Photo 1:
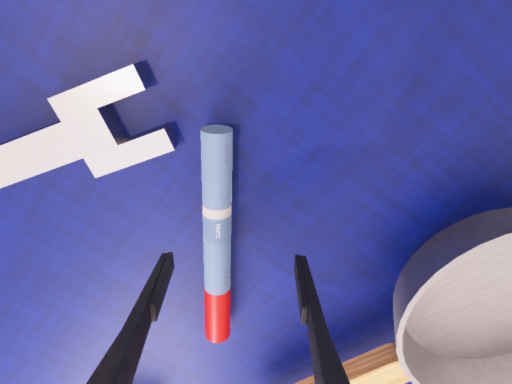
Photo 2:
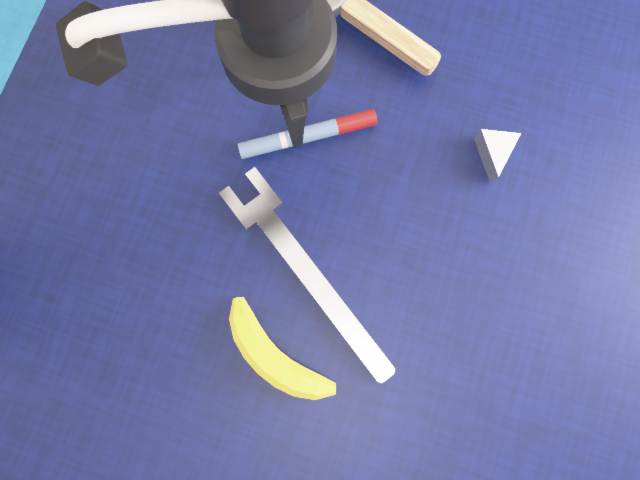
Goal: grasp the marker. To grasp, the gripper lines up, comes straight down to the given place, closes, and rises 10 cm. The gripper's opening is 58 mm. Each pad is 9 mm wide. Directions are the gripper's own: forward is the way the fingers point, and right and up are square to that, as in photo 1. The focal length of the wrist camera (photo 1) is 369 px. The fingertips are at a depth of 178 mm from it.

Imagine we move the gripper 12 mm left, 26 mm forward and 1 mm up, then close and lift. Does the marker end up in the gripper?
No

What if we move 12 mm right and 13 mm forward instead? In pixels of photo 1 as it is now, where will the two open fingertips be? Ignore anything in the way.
[202, 244] and [315, 246]

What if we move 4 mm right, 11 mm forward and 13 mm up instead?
[184, 224] and [301, 226]

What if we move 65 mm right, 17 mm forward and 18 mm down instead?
[302, 269] and [408, 270]
